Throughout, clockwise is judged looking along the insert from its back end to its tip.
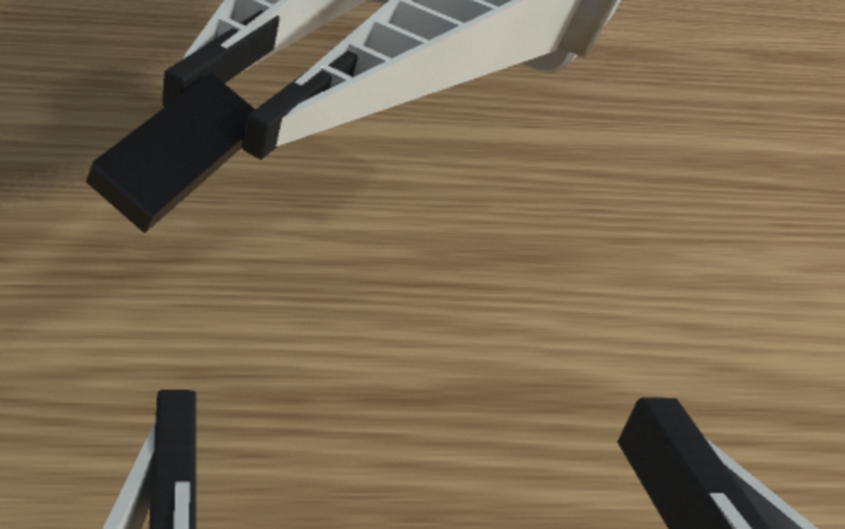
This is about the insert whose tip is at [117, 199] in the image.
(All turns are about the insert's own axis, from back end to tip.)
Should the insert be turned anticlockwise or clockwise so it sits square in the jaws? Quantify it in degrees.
17.3° clockwise

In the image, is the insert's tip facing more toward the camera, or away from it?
Toward
